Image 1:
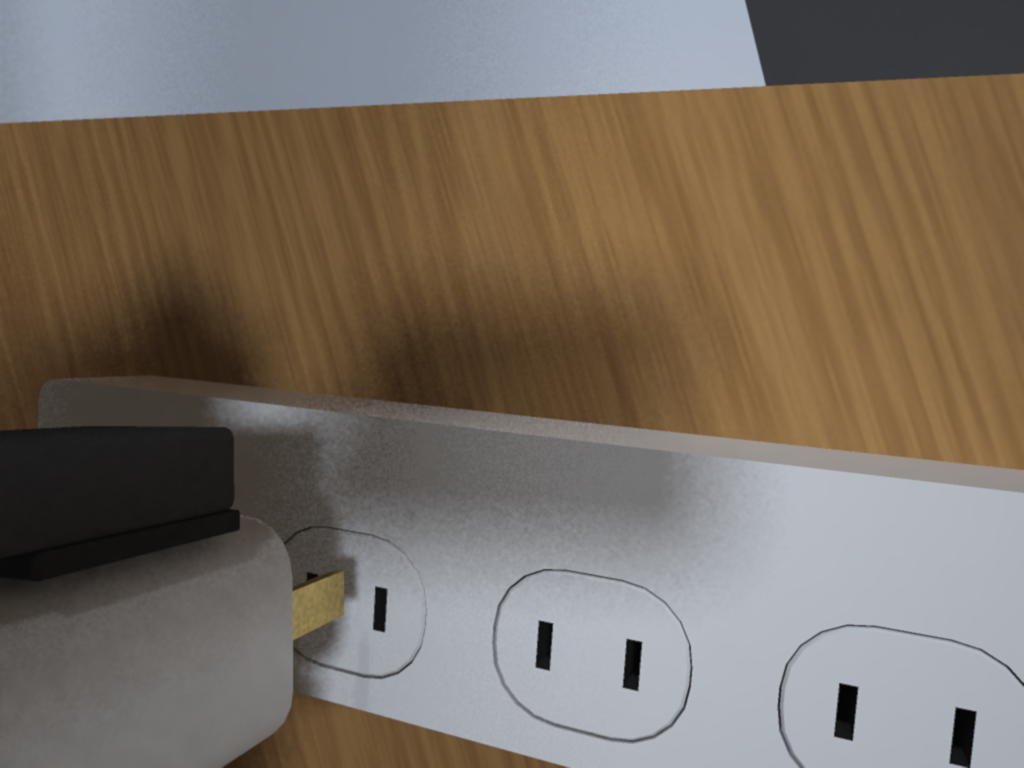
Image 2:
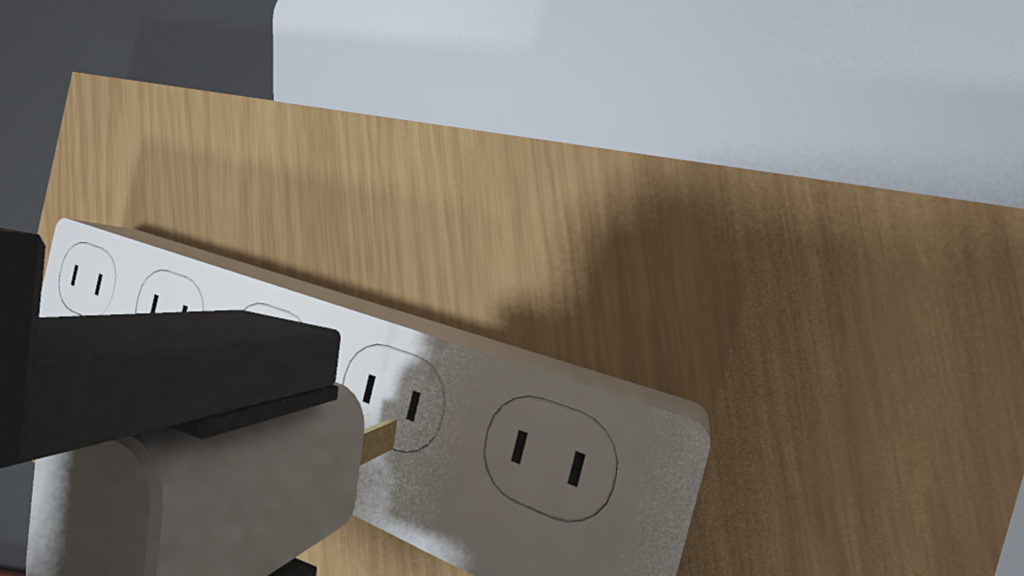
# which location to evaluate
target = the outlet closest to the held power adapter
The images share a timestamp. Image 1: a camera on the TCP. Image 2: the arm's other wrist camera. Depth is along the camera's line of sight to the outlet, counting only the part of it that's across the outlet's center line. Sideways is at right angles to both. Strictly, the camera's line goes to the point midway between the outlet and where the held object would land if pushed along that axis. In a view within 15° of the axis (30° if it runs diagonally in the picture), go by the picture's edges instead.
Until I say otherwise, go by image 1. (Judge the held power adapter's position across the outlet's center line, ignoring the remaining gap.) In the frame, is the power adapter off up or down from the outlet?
up
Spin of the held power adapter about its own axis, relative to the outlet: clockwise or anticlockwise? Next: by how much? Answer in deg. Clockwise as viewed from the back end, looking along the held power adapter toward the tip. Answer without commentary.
anticlockwise, 5.8°
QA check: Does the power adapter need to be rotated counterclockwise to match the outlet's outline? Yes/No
No
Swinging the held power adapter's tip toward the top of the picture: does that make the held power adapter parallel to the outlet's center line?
yes
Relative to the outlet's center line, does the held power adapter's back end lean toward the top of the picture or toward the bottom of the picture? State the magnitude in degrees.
up, 2.7°
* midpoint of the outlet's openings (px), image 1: (345, 601)
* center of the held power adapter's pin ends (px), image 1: (304, 587)
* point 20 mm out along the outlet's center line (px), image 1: (260, 649)
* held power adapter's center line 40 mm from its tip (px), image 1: (50, 691)
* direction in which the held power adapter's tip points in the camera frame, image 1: [0.36, 0.01, 0.93]
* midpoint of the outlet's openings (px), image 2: (390, 397)
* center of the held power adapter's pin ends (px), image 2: (368, 426)
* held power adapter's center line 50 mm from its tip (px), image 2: (119, 526)
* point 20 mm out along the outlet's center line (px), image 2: (332, 412)
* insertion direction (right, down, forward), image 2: [0.35, 0.06, 0.93]
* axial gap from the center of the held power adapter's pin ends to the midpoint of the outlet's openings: 8.7 mm
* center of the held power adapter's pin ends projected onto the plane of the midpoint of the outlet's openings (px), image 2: (391, 418)
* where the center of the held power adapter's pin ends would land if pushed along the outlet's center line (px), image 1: (337, 571)
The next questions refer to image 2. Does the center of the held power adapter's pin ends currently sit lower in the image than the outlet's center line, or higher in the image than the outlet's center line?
lower
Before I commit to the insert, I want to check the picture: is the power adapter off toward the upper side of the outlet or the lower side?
It's off toward the lower side in the picture.
